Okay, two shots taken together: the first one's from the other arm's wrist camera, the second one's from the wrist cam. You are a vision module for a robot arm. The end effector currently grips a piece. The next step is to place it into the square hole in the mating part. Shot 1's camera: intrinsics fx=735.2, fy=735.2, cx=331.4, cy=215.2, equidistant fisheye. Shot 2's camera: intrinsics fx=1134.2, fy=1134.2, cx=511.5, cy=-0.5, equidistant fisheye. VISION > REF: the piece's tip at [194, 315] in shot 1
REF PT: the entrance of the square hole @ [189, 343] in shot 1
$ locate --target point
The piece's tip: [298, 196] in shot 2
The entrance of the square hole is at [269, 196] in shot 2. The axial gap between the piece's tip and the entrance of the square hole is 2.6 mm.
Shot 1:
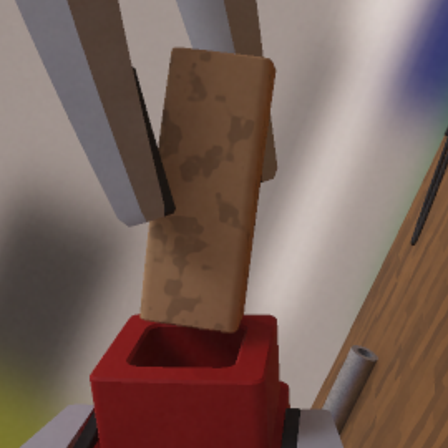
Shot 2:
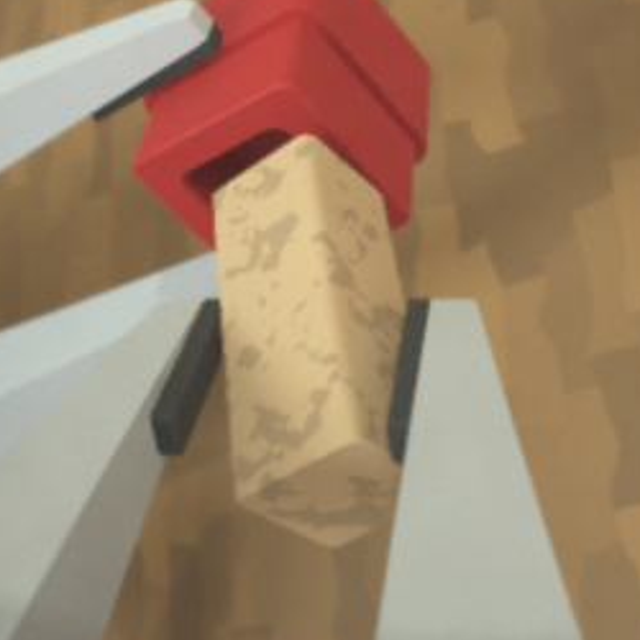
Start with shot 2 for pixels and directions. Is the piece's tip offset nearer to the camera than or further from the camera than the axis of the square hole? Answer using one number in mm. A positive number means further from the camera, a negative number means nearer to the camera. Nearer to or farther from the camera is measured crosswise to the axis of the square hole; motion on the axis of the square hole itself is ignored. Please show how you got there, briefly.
Shot 2: tip at [298, 196], square hole at [269, 196]
Shot 1: tip at [194, 315], square hole at [189, 343]
Let g be the gap along the axis, d the offset away from shot 2's camera, and s the offset to the right in shot 2
s ≈ 3.3 mm
In shot 2 it looks -0.6 mm out along the axis: 0.69 g + 0.72 d - 0.01 s = -0.6
In shot 1 it looks 4.2 mm out along the axis: 0.92 g - 0.34 d + 0.2 s = 4.2
Solving: g = 2.6 mm, d = -3.3 mm
So: -3.3
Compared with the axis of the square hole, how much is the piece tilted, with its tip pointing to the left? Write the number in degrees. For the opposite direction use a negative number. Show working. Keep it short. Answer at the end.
Tip at [298, 196]
30 mm back along its center line: [329, 413]
If it were straight, that would be at [262, 408]
The difference has a component of 66.7 px to the right
At about 10.52 px/mm, that's 66.7 / 10.52 = 6.3 mm
Its tail end leans asin(6.3 / 30) = 12° that way, so its tip points to the left
So: 12
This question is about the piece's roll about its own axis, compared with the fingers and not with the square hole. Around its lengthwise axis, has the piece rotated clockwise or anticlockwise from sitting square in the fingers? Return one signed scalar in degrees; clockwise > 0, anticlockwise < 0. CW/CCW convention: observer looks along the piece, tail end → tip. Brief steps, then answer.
Across its tip, its midline runs from [250, 227] to [348, 164]
Square in the fingers, that would run from [235, 207] to [361, 185]
So it's rolled about 30° anticlockwise
So: -30
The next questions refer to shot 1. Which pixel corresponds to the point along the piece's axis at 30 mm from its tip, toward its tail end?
[217, 120]
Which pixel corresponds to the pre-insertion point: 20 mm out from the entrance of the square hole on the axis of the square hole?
[179, 213]
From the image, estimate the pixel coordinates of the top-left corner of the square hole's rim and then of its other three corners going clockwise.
[151, 323], [246, 324], [233, 366], [126, 364]
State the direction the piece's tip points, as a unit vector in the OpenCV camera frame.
[-0.14, 0.99, 0.09]
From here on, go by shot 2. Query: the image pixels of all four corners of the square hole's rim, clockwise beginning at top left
[179, 179], [279, 126], [361, 212], [261, 259]
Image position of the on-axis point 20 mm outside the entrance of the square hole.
[244, 324]
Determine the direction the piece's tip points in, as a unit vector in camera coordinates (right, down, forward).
[-0.23, -0.57, 0.79]
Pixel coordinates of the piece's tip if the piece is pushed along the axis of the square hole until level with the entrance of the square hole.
[301, 181]
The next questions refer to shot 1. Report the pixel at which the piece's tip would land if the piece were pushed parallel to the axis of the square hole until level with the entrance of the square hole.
[195, 331]
